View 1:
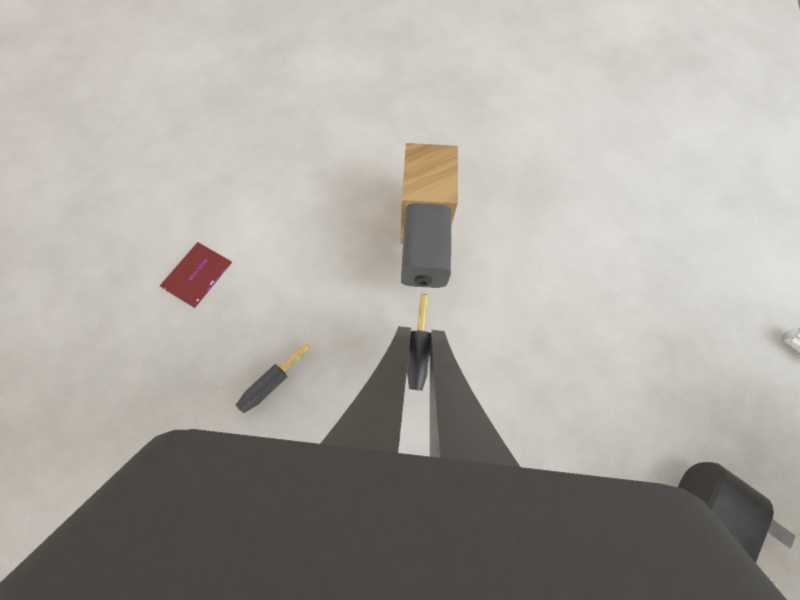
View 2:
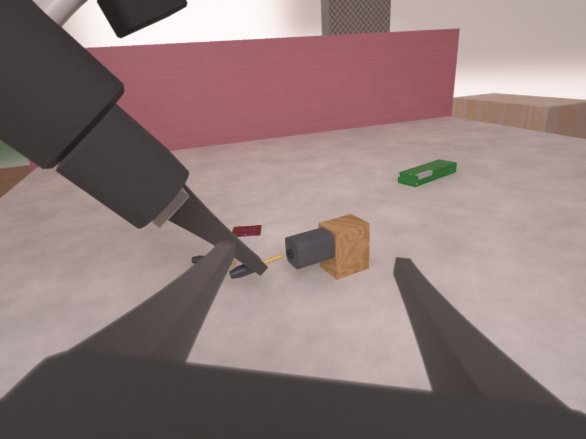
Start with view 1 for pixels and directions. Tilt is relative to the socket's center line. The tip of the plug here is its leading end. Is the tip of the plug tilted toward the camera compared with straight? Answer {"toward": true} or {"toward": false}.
{"toward": true}

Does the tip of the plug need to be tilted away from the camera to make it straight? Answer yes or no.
yes

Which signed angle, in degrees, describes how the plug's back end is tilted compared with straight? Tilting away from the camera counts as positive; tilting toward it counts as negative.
+6°

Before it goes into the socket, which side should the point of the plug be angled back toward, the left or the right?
It should be angled back toward the left.

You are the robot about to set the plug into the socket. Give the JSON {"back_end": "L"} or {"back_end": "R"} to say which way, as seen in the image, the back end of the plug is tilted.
{"back_end": "L"}

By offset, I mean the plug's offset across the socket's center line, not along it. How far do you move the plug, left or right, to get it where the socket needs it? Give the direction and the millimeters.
0.9 mm left
